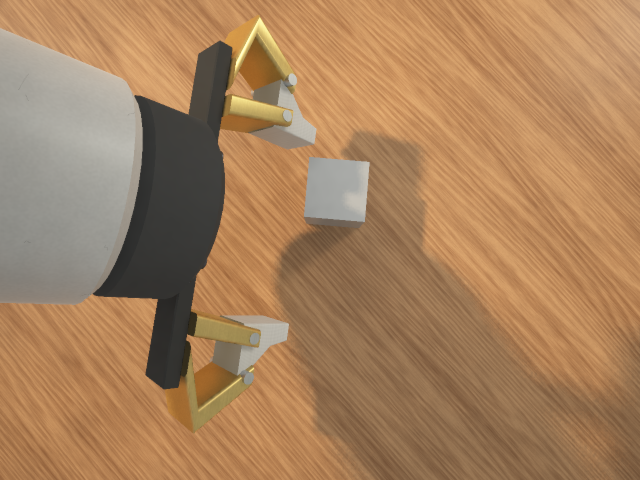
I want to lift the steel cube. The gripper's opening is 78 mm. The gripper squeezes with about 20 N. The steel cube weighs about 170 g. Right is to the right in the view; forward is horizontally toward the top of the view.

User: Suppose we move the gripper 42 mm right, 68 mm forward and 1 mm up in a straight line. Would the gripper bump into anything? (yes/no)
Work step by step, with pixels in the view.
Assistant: Path of the gripper's tip: (287, 231) to (379, 82)
Height above the table: 30 mm to 31 mm
After 52 mm, a finger hits the steel cube at (313, 217).
Answer: yes
